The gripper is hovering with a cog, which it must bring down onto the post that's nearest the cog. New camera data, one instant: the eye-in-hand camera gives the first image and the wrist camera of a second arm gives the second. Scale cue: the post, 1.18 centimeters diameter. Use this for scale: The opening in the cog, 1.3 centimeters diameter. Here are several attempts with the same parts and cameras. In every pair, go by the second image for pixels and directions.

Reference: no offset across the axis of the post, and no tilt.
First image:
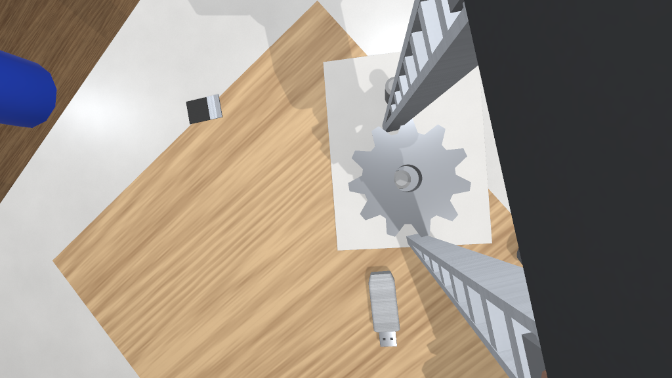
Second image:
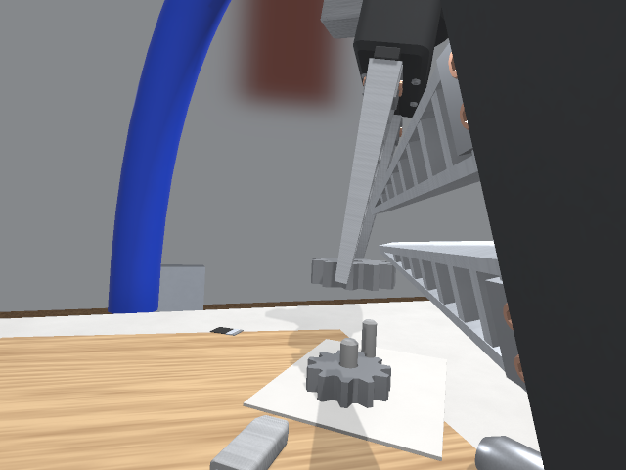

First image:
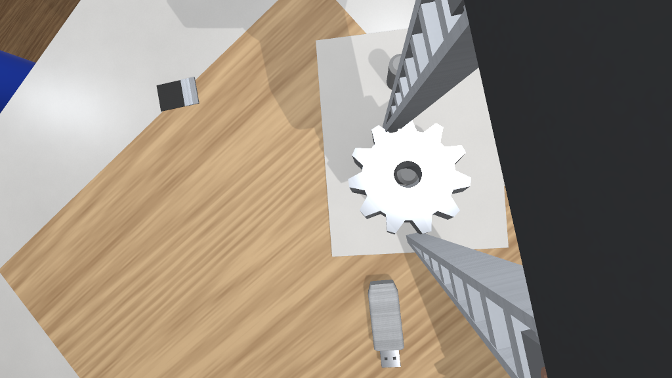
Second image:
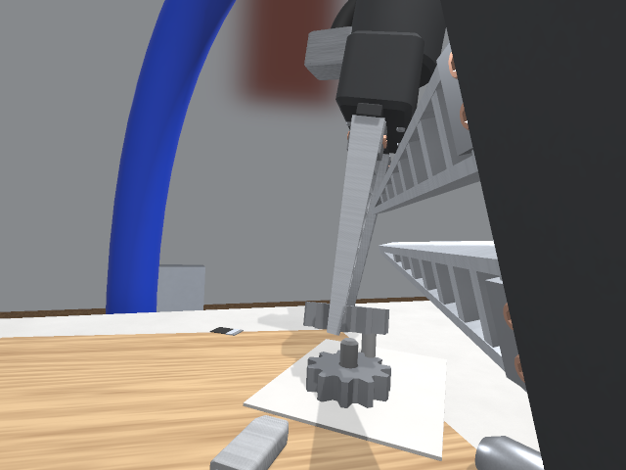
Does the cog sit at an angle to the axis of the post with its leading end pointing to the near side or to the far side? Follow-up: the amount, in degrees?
11 degrees to the near side

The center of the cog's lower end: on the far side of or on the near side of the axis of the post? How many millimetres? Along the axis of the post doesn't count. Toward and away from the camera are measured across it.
2.9 mm to the near side

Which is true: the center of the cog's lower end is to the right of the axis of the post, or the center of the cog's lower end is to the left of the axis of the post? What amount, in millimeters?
3.4 mm left
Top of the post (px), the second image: (349, 339)

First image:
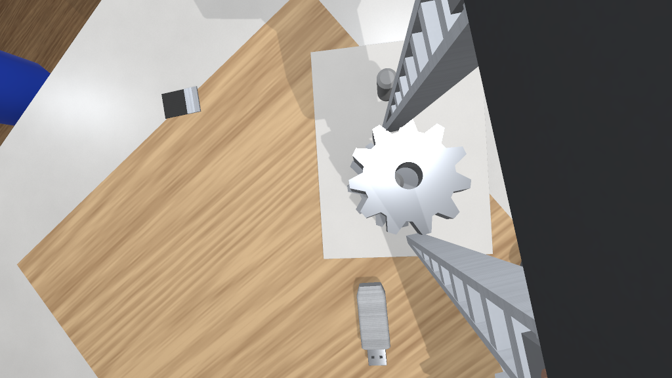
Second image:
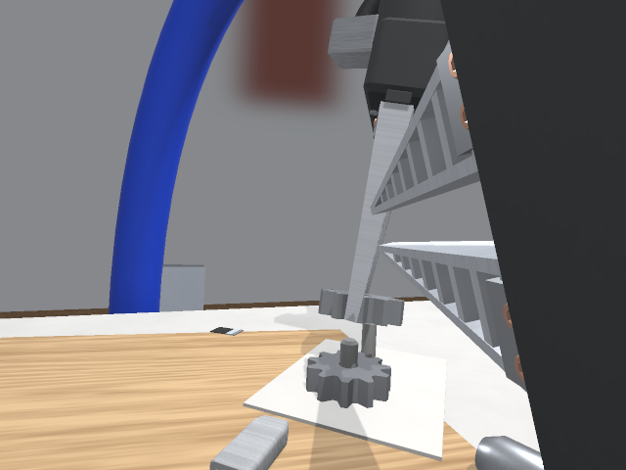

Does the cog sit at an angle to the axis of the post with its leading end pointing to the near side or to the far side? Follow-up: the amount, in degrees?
6 degrees to the near side

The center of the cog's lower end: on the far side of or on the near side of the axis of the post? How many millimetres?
0.4 mm to the near side

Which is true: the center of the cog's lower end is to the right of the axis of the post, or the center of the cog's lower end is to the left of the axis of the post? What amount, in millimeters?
5.7 mm right
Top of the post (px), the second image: (349, 339)
